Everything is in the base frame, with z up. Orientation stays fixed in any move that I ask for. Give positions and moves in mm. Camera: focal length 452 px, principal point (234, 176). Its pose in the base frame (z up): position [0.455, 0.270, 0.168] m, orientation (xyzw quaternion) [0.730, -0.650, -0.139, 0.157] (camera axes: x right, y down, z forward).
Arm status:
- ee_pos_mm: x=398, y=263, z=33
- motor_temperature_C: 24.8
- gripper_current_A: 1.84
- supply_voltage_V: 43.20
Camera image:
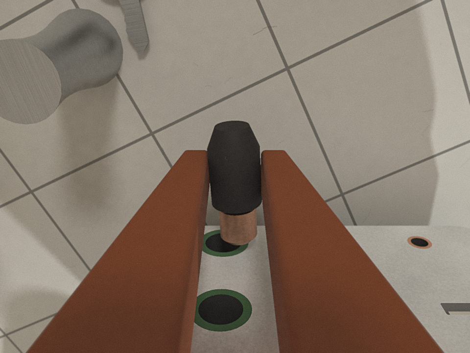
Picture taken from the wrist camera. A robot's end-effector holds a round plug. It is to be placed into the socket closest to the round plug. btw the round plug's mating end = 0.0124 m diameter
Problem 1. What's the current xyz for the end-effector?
x=398, y=263, z=33
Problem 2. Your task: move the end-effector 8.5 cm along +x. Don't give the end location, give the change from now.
x=85, y=0, z=0
